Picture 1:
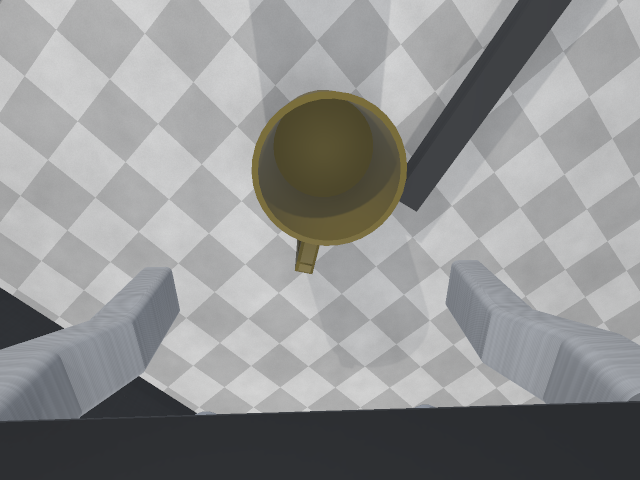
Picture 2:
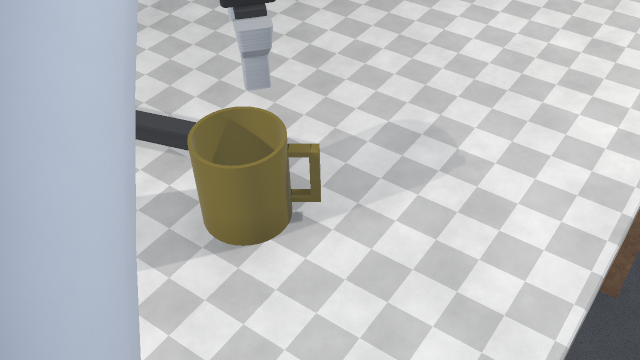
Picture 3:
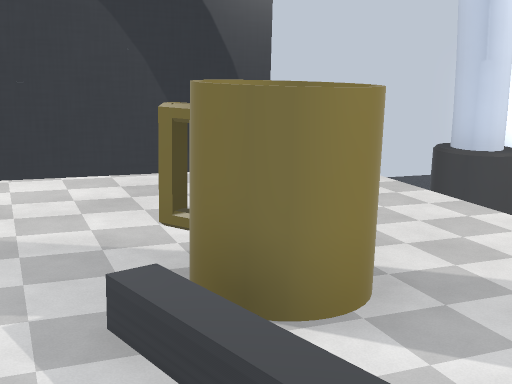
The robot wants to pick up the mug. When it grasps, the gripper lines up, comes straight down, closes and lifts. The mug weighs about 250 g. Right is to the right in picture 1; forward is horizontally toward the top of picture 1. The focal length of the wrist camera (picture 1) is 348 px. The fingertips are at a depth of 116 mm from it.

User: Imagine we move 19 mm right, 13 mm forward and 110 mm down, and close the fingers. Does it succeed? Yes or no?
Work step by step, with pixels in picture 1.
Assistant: Open fingertips: (267, 175) and (416, 172)
Their height above the table: 72 mm
Way in: a finger hits the mug at (261, 199).
Answer: No

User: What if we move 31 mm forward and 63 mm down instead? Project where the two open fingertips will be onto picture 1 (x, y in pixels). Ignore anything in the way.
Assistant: (212, 159) and (409, 156)

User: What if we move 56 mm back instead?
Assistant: (199, 411) and (427, 404)

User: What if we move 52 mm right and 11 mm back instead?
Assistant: (330, 316) and (587, 309)

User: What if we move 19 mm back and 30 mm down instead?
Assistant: (207, 291) and (416, 286)
